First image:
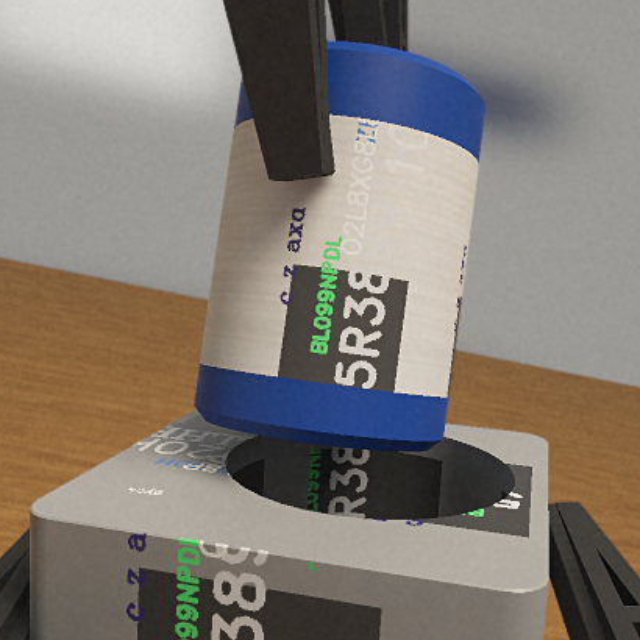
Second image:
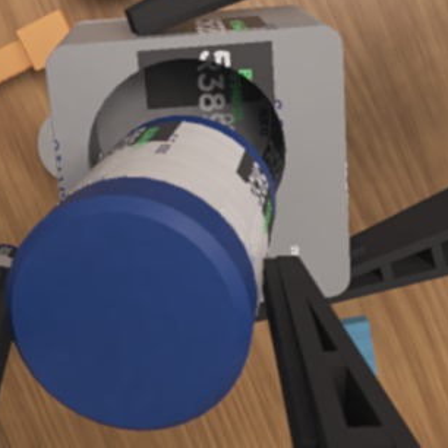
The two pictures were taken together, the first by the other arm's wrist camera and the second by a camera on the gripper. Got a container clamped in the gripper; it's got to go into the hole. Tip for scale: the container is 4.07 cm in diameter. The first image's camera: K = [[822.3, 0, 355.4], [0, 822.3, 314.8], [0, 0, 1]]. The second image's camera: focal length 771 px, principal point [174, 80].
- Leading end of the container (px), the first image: [317, 432]
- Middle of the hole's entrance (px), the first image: [370, 464]
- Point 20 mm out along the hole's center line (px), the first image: [377, 341]
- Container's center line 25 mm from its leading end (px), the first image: [338, 281]
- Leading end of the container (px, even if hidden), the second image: [187, 198]
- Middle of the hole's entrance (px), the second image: [186, 155]
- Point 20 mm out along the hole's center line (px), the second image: [189, 184]
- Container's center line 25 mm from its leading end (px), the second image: [165, 240]
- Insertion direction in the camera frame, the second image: [-0.01, -0.21, 0.98]
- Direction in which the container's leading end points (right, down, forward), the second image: [0.20, -0.19, 0.96]
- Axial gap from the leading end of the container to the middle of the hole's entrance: 4.0 mm
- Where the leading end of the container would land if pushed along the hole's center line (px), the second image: [187, 192]
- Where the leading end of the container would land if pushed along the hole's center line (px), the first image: [316, 456]
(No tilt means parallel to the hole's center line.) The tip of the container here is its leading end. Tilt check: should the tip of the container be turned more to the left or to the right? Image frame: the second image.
left
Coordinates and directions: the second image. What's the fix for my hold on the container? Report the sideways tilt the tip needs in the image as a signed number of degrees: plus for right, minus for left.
-11.8°
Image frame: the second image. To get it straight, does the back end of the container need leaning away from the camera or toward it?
Away from the camera
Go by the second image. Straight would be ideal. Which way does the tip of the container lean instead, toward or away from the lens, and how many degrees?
Away from the lens, 1.9°
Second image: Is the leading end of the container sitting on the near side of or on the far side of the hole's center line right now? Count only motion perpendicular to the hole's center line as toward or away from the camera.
Far side
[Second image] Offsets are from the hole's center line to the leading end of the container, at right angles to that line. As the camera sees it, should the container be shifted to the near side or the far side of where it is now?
the near side
